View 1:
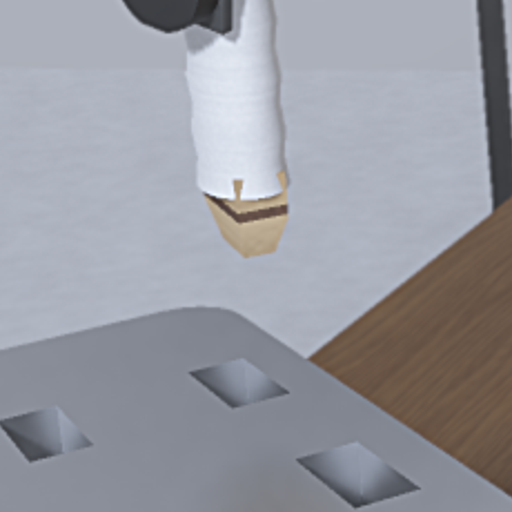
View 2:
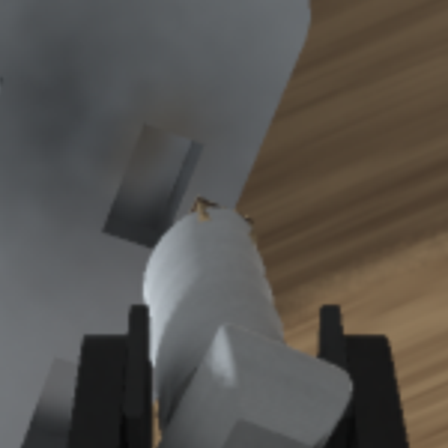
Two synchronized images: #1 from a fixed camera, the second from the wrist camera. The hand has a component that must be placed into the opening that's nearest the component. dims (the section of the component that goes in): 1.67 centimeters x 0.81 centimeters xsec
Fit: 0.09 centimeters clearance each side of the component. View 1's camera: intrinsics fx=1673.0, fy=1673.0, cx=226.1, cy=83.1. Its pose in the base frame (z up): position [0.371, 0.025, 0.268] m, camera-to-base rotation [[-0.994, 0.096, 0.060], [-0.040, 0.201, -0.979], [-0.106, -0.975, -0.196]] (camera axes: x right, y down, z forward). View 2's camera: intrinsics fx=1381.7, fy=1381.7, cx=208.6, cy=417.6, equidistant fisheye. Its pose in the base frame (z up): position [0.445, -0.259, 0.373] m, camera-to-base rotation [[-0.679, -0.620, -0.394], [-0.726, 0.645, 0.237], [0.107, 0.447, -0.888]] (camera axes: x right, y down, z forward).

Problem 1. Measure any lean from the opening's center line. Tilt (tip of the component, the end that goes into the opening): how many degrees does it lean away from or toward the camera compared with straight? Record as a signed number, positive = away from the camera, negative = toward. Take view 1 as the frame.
3°
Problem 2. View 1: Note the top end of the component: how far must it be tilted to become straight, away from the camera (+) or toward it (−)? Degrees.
3°
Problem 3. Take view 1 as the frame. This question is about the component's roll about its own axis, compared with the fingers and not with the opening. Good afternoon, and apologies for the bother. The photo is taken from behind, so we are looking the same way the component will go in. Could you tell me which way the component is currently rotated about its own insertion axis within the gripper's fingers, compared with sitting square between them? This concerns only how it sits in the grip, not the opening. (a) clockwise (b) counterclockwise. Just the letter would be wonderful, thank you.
a
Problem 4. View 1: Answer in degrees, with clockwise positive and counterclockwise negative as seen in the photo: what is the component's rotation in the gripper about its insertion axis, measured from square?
+26°
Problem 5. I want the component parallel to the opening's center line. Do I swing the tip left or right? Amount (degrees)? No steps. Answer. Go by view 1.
Right, 1°
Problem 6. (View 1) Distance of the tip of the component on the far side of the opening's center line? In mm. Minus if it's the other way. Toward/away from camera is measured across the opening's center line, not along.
1.9
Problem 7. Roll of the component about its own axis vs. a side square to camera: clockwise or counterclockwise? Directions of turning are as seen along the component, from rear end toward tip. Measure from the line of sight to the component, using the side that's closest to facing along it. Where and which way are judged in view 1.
Counterclockwise
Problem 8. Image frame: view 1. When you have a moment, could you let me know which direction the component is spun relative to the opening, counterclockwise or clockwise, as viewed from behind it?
Clockwise
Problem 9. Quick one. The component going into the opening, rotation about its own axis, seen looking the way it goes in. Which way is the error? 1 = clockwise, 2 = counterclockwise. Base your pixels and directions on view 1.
1
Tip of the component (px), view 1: [249, 245]
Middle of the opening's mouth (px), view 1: [237, 382]
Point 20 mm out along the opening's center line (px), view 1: [224, 262]
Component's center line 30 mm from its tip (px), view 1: [232, 61]
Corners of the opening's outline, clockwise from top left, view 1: [187, 372], [243, 358], [290, 393], [232, 408]
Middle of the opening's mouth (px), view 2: [152, 188]
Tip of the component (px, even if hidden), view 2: [194, 242]
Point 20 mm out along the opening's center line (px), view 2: [162, 230]
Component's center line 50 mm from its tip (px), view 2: [229, 416]
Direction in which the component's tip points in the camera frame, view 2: [-0.09, -0.49, 0.87]
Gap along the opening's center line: 21.7 mm
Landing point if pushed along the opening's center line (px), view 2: [180, 196]
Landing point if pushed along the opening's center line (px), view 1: [263, 375]
